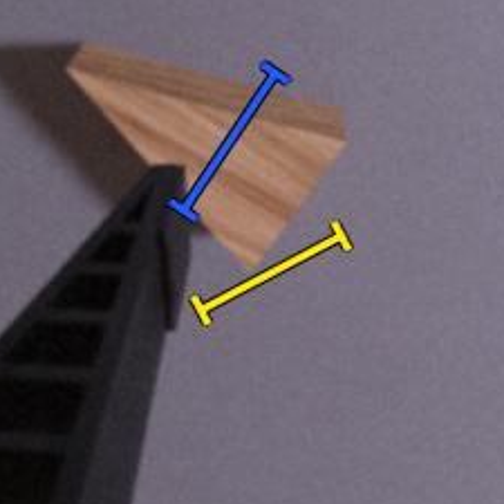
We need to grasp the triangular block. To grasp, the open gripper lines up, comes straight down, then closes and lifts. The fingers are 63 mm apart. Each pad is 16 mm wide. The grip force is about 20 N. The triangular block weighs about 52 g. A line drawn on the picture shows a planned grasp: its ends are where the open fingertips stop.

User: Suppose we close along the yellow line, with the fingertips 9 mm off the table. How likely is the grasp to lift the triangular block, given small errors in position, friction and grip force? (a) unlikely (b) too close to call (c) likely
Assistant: a
